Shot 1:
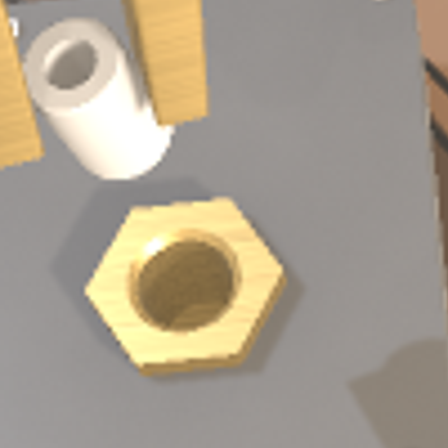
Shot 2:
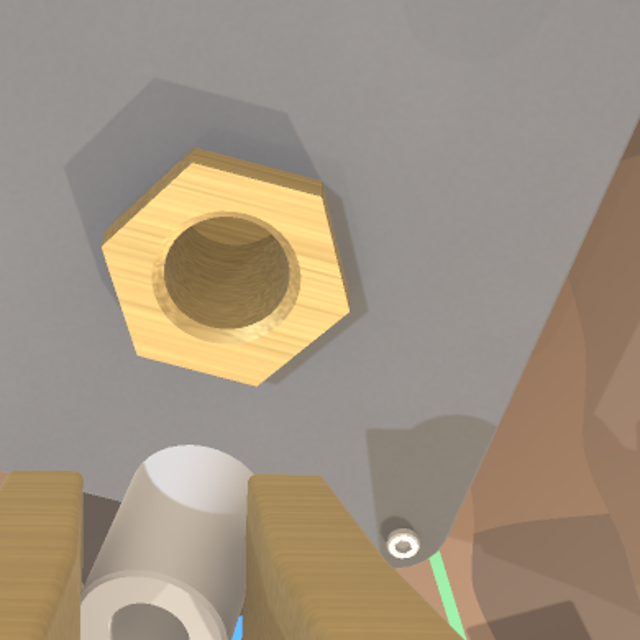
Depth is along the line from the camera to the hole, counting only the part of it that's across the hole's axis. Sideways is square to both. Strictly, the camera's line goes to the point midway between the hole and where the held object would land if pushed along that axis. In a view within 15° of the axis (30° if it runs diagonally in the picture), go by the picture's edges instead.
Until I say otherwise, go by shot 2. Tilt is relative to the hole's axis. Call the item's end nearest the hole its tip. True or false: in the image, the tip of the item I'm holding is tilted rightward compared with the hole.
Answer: True
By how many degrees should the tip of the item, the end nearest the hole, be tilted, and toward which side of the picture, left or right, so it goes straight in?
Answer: 9° to the left
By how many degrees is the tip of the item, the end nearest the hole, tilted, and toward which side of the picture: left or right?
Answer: 9° to the right
